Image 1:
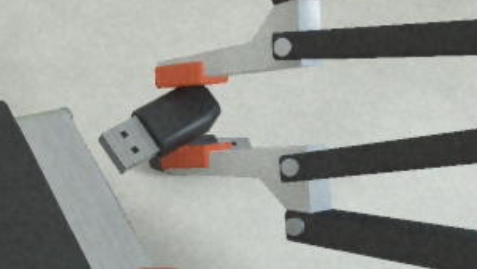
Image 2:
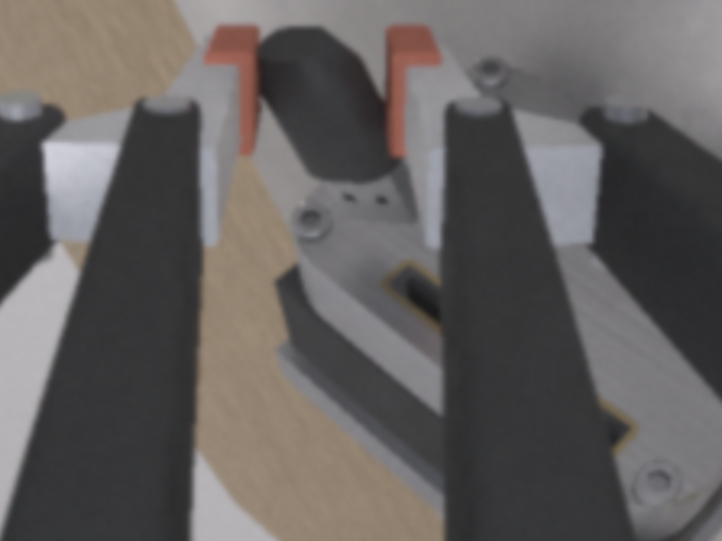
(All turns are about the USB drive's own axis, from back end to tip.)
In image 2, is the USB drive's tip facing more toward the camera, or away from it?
Away
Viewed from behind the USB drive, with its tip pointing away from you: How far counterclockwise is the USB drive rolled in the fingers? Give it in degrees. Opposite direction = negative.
-24
